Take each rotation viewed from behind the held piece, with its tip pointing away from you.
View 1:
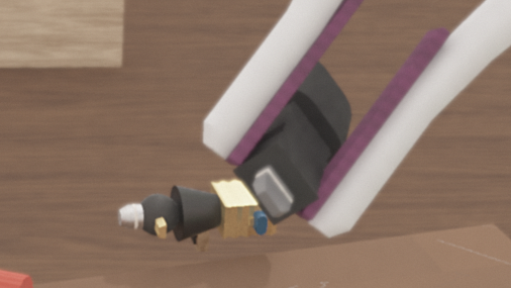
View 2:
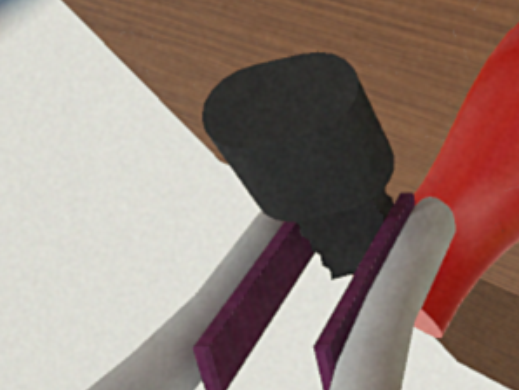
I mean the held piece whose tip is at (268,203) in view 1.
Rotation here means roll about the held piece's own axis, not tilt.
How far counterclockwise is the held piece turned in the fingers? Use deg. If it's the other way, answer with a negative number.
17
